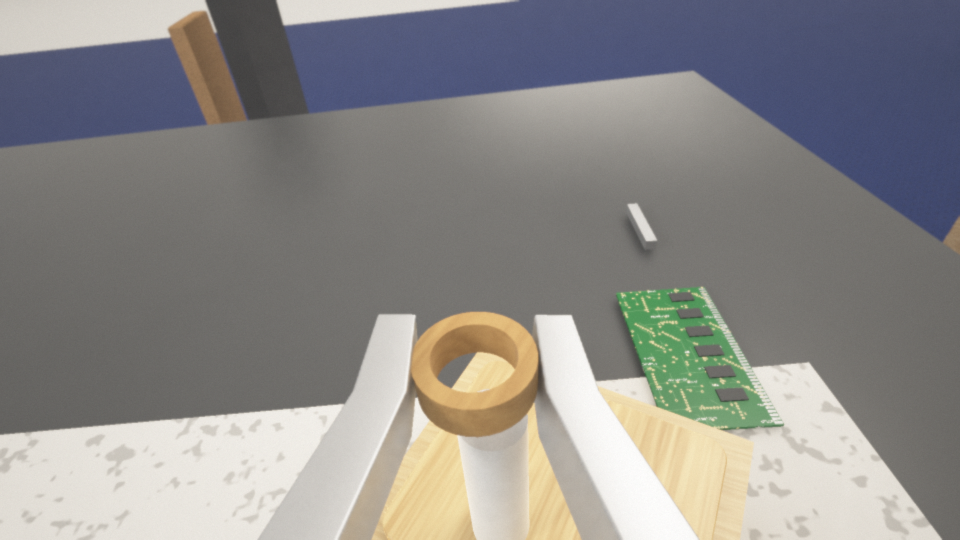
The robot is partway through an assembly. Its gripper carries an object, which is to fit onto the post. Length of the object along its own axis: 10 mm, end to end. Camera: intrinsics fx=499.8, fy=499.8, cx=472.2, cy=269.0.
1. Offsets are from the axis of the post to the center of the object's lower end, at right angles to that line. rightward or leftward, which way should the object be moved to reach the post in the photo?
rightward
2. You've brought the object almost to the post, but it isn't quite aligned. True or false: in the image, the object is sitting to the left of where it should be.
True
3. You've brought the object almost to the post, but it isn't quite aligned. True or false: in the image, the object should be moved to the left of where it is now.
False
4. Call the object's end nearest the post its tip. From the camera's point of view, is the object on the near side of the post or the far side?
The near side.
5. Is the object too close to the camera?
Yes.
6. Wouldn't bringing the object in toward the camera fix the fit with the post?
No
